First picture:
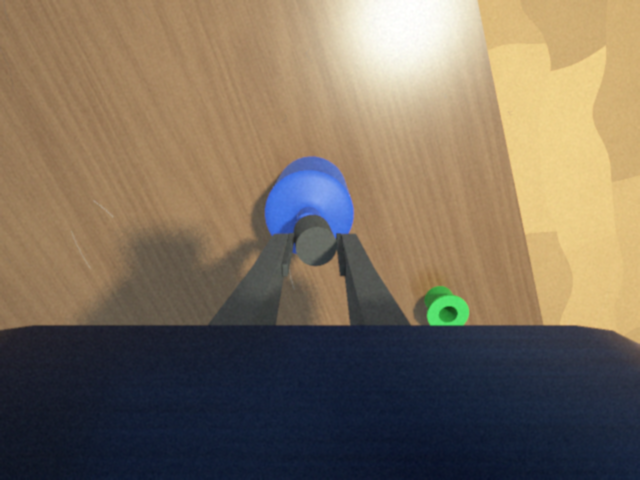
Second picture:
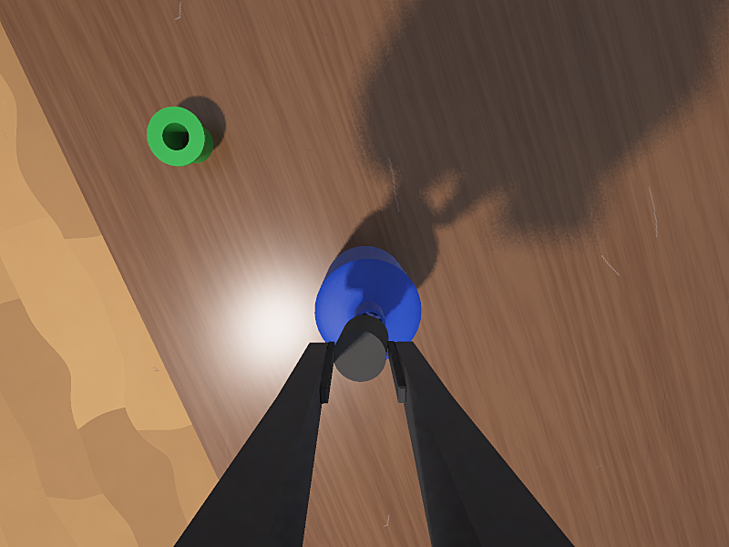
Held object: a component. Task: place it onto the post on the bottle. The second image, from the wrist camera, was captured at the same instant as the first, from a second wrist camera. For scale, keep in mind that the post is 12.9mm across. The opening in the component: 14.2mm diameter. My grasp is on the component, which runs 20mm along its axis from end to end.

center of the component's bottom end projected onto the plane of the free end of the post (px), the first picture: (312, 224)
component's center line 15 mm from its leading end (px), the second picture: (360, 351)
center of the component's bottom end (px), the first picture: (311, 232)
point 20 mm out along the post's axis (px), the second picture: (371, 341)
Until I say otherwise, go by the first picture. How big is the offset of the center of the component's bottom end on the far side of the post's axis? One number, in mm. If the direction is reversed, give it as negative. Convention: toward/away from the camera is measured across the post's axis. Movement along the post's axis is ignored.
-1.0
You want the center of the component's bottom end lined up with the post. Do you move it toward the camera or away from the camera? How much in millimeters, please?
away, 1.0 mm
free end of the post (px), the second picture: (369, 324)
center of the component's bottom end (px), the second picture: (365, 337)
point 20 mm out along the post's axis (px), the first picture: (307, 238)
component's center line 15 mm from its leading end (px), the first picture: (315, 243)
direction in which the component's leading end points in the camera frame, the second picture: [0.11, -0.16, 0.98]
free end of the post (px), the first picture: (308, 225)
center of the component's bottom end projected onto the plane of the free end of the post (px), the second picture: (364, 326)
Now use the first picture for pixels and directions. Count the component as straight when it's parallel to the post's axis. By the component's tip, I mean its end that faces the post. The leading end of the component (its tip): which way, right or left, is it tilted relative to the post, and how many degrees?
Left, 7°
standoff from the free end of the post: 13.2 mm
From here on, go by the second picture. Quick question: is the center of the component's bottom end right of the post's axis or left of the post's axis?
left
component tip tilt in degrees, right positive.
7
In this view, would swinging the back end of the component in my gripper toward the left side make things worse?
Yes
